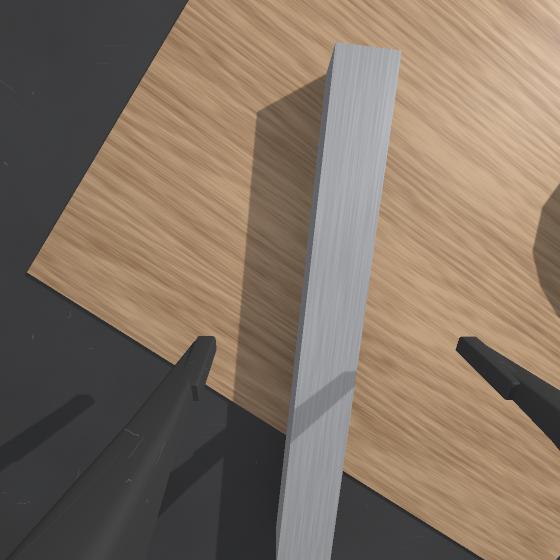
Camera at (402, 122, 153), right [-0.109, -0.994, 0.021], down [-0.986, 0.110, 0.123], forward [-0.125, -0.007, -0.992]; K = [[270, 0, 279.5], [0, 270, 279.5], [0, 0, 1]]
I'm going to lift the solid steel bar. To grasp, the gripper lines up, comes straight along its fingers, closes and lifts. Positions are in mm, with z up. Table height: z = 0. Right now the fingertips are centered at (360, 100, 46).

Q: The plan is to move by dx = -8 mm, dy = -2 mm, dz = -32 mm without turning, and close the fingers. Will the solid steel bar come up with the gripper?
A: Yes
